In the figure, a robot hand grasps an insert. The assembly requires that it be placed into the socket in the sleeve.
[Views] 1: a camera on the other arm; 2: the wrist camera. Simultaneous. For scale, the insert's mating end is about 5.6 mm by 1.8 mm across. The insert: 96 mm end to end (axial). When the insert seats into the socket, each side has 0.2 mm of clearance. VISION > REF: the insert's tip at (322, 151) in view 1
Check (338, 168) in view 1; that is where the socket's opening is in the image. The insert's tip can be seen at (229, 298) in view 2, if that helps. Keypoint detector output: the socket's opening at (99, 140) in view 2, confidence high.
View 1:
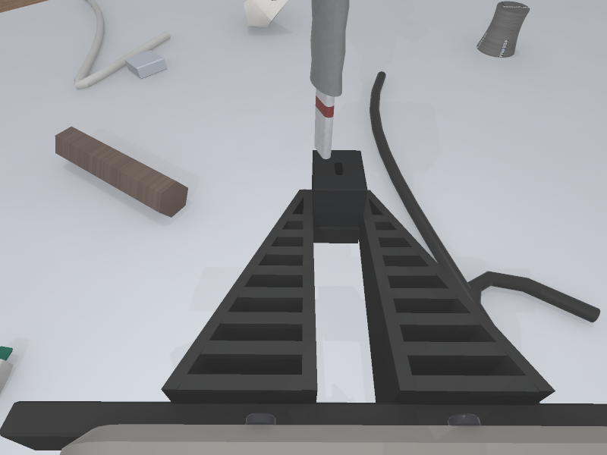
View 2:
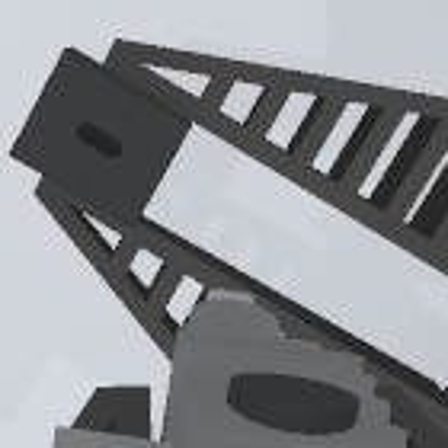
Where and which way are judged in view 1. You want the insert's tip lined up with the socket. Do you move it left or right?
Right
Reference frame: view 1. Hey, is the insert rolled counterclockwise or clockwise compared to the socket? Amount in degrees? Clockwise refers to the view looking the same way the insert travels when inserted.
Counterclockwise, 22 degrees
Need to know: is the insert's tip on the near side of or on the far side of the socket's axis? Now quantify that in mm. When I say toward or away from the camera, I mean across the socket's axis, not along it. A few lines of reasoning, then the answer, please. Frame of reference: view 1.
Tip at (322, 151), socket at (338, 168)
Gap along the axis ≈ 21.1 mm
Pushed straight in, it lands at (318, 223)
Its miss has a component of 55.8 px to the near side
Scale that way ≈ 2.49 px/mm
Offset = 55.8 / 2.49 = 22.4 mm
Final answer: Near side, 22.4 mm
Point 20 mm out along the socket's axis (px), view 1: (345, 103)
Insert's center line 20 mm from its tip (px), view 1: (327, 46)
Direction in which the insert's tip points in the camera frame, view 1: [0.00, 0.68, 0.73]
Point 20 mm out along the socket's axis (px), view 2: (93, 152)
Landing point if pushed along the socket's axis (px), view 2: (221, 271)
